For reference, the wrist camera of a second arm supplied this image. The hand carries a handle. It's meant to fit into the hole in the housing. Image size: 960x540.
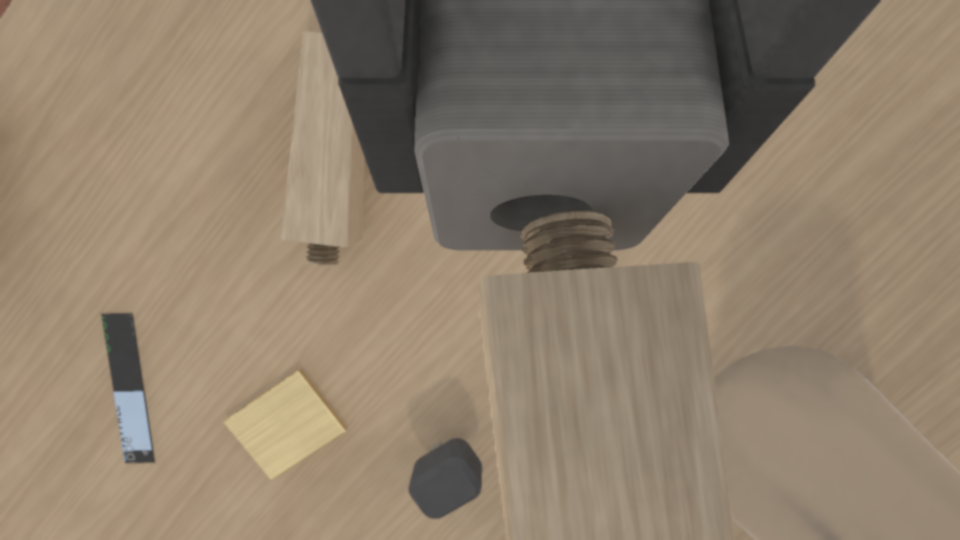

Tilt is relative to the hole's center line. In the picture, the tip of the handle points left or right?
left
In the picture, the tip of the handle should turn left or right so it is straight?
right
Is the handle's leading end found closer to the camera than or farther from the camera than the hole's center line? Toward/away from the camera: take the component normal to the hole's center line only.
farther
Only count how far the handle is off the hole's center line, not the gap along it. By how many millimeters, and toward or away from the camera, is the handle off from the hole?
3.6 mm away from the camera.
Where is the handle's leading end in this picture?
[565, 226]
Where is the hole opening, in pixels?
[540, 215]
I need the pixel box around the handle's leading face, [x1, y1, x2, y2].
[523, 210, 608, 240]
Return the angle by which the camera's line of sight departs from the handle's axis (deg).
71
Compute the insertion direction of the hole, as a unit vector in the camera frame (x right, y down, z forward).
[0.00, -0.96, 0.27]
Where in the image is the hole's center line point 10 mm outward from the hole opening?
[542, 272]
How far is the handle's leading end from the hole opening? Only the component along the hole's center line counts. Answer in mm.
1.0 mm
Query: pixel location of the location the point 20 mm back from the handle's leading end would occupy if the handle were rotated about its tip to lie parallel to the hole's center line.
[571, 342]
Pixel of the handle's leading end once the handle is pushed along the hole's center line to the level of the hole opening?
[565, 221]
